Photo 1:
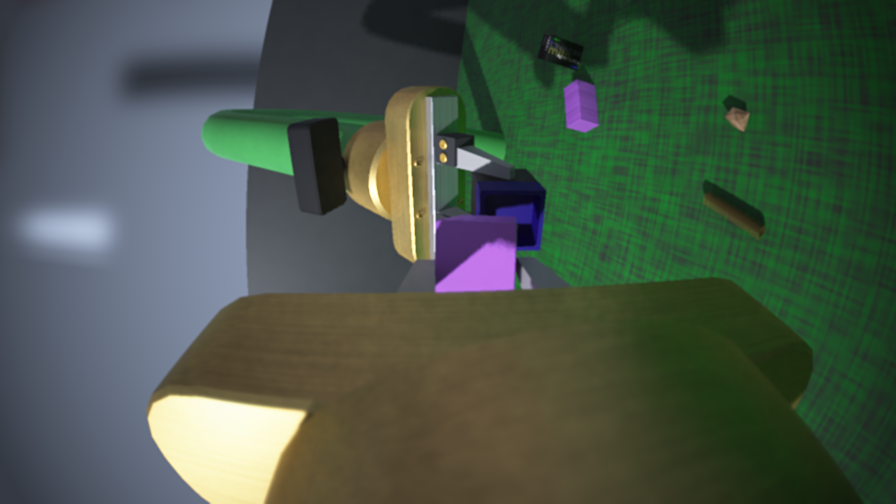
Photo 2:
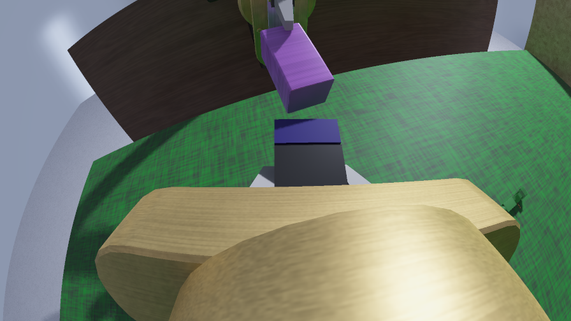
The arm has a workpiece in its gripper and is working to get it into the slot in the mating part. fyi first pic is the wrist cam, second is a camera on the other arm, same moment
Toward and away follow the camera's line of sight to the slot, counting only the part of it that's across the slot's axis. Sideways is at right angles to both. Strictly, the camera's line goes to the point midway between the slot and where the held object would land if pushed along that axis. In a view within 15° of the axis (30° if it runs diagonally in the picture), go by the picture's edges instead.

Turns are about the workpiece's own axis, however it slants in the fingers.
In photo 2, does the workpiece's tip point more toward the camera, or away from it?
toward
